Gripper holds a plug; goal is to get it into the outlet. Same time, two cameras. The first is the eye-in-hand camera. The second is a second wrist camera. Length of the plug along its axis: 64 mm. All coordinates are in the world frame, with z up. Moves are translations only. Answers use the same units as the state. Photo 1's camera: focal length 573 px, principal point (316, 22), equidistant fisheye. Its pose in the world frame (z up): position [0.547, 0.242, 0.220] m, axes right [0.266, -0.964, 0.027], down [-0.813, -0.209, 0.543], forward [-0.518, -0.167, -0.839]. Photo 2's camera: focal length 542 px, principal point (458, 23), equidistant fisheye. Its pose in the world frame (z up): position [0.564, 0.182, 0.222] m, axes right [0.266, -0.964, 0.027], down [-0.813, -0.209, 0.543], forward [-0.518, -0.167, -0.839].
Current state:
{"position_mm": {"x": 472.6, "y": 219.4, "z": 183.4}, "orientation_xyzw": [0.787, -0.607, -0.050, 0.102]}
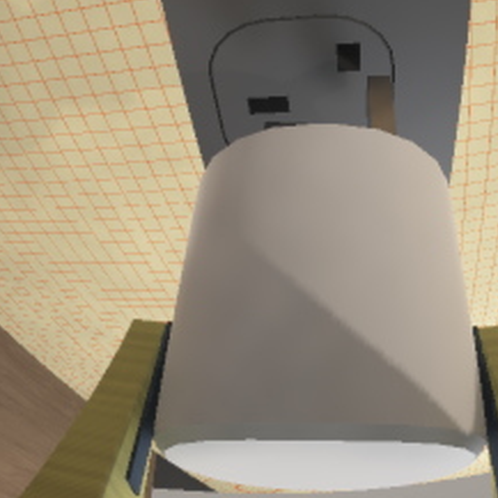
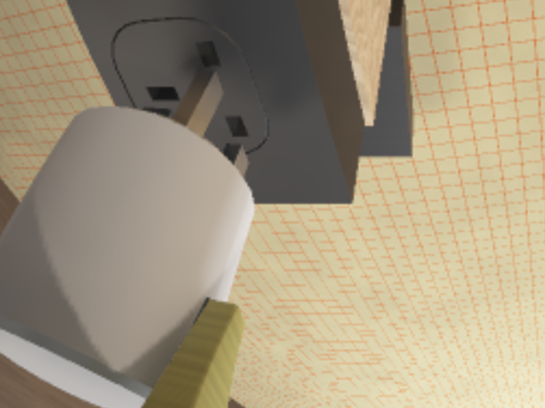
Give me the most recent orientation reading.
[0.787, -0.607, -0.050, 0.102]
